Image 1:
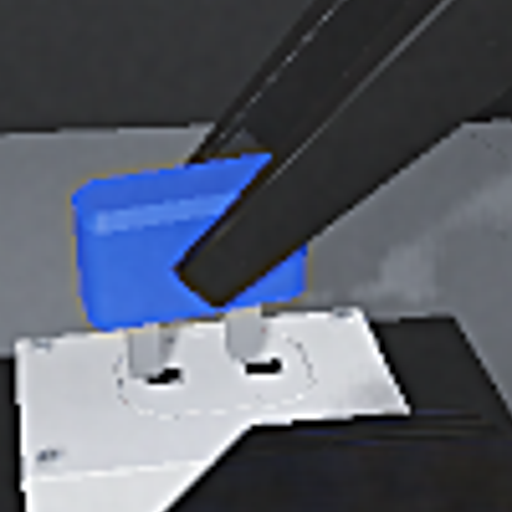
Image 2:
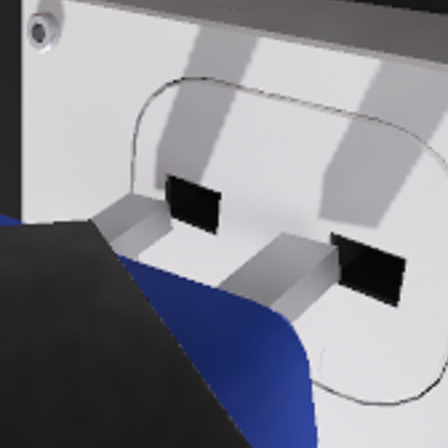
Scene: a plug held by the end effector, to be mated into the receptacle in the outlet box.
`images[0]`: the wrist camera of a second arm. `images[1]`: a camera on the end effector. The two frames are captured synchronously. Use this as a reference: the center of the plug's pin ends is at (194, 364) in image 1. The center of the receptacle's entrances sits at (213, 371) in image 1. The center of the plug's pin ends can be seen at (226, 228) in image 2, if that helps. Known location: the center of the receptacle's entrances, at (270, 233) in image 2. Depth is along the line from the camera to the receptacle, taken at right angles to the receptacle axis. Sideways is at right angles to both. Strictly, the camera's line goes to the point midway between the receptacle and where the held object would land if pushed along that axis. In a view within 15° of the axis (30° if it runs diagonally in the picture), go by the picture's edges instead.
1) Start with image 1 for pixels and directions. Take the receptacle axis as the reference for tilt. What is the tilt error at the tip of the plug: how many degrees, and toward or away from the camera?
10° away from the camera
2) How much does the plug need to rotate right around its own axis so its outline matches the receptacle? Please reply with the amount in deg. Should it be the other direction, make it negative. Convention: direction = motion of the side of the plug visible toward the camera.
-7
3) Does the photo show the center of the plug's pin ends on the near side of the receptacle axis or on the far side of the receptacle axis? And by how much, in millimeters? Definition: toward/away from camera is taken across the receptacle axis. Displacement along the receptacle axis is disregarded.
0.6 mm to the near side
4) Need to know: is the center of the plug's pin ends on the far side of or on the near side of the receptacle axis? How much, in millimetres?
0.6 mm to the near side
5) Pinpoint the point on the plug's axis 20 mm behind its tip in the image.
(192, 290)
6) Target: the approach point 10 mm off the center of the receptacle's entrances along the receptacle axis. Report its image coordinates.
(212, 331)
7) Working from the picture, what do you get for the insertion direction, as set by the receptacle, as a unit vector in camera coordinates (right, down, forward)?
[0.02, 0.83, 0.55]
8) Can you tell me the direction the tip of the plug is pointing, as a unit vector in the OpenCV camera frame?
[-0.01, 0.72, 0.69]
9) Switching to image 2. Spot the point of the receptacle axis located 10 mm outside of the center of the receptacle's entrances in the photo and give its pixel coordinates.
(219, 261)
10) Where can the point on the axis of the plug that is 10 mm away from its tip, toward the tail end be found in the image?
(173, 269)
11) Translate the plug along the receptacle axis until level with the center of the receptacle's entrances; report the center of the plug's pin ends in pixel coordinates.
(238, 222)
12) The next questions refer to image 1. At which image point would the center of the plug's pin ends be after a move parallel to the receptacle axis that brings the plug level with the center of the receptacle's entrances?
(194, 373)
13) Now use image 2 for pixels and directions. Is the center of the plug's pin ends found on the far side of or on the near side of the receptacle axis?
Far side
